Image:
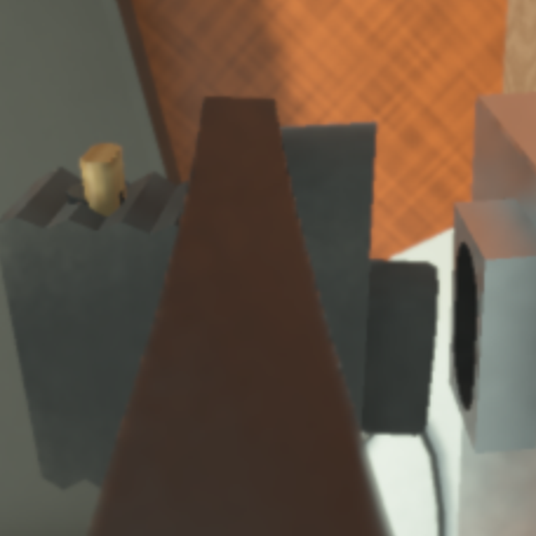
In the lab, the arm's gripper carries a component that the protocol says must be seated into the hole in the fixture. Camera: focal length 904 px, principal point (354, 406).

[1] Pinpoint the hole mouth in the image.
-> (464, 328)

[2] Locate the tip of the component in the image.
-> (430, 351)

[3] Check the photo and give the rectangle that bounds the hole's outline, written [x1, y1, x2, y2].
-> [453, 242, 477, 411]

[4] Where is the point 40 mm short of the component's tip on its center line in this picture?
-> (58, 333)

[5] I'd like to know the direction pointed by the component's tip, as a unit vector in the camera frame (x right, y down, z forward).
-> [1.00, 0.05, -0.01]

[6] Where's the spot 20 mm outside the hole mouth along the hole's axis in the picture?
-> (287, 343)

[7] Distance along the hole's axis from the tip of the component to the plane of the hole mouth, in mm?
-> 4.9 mm

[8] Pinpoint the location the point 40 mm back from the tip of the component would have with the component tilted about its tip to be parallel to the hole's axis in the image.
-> (50, 383)

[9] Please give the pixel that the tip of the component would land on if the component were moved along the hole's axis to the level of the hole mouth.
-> (475, 348)

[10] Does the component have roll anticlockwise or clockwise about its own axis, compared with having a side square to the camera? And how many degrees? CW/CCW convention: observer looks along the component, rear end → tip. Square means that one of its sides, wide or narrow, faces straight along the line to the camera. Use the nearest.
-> clockwise, 30 deg

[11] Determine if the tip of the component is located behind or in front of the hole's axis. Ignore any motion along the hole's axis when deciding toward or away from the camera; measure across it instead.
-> in front

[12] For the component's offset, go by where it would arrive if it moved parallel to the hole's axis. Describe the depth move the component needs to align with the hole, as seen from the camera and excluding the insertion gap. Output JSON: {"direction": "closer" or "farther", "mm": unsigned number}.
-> {"direction": "farther", "mm": 5.1}

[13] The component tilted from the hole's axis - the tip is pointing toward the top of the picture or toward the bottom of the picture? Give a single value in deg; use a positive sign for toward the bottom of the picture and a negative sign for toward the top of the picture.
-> 8

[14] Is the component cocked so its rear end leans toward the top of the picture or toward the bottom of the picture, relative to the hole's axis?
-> up

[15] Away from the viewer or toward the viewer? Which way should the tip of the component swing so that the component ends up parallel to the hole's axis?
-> away

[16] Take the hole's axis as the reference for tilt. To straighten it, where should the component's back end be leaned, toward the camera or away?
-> It should be leaned toward the camera.

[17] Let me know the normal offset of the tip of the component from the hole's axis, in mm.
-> 5.6 mm
